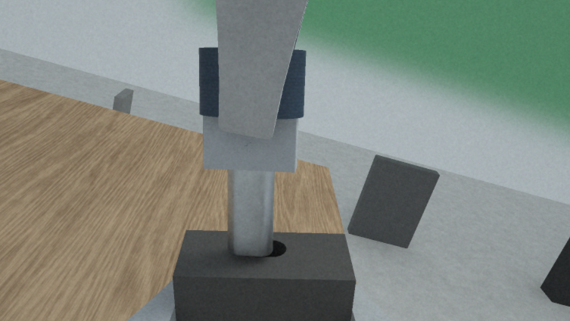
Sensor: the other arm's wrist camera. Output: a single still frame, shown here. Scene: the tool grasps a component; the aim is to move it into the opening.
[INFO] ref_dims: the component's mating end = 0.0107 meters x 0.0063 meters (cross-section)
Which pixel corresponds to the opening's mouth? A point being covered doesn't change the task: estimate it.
[261, 248]
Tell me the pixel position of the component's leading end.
[250, 251]
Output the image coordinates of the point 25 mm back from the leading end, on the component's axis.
[251, 145]
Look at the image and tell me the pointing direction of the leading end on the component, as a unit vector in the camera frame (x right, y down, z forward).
[-0.02, 0.97, 0.24]
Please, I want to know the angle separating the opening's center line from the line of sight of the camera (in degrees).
56.5°
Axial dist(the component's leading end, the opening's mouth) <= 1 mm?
Yes
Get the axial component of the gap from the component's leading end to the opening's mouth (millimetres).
0.9 mm
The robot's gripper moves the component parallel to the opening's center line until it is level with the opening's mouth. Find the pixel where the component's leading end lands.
[249, 254]
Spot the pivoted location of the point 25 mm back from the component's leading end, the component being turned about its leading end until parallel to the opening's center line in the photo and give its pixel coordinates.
[250, 152]
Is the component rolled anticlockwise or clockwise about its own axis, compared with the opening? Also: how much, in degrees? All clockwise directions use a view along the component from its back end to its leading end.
Clockwise, 5.9°
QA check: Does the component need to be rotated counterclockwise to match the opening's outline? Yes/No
Yes
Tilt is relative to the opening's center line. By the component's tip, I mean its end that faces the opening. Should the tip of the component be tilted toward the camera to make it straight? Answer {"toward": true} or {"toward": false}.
{"toward": false}
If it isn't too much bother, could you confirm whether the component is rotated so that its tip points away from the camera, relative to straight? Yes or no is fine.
No
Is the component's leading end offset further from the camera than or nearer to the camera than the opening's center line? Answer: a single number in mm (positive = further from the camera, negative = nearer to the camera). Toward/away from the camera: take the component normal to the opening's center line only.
-2.8
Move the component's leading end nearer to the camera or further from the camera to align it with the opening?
Further
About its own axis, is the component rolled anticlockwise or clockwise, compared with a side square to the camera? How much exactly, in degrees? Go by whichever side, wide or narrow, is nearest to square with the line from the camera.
Clockwise, 7.8°
